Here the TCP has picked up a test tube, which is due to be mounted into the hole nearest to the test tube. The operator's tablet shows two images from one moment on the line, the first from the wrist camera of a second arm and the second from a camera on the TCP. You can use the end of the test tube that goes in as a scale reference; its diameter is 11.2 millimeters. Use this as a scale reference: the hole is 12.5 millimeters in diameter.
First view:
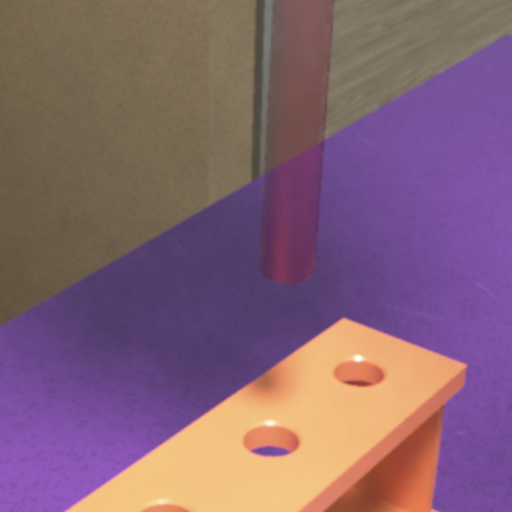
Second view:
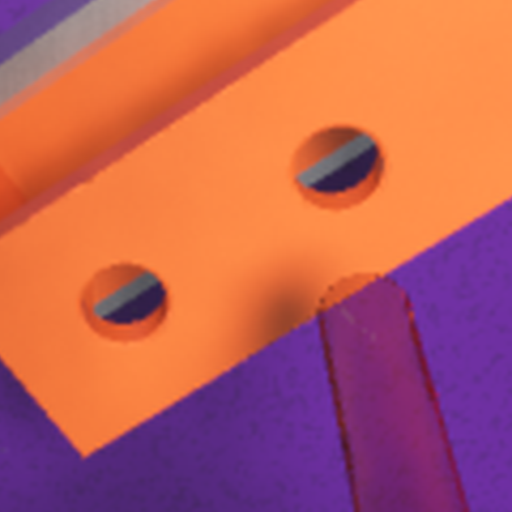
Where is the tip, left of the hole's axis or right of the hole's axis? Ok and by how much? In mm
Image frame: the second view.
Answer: Left, 2.2 mm
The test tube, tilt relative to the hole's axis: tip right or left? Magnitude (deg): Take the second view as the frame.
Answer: Right, 1°
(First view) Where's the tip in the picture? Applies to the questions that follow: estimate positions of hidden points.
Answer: (286, 272)
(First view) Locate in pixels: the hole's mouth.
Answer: (271, 438)
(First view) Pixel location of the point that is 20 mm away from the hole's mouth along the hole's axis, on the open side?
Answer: (274, 362)
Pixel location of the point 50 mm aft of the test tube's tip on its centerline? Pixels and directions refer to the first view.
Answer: (302, 28)
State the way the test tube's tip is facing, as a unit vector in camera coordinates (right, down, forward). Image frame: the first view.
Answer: [-0.06, 0.86, 0.50]
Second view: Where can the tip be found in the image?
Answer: (363, 310)
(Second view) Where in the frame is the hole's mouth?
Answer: (339, 171)
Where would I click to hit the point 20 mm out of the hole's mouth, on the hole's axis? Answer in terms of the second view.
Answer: (358, 232)
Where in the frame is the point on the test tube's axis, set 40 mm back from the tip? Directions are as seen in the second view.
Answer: (407, 494)
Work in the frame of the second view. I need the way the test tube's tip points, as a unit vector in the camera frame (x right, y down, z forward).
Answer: [0.02, -0.52, 0.85]
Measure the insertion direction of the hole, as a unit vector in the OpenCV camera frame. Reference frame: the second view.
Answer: [0.00, -0.51, 0.86]
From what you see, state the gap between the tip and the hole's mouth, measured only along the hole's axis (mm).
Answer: 40.9 mm
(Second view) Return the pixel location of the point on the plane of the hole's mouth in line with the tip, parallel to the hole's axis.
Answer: (323, 175)
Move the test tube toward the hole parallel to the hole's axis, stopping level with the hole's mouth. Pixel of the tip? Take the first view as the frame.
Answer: (279, 435)
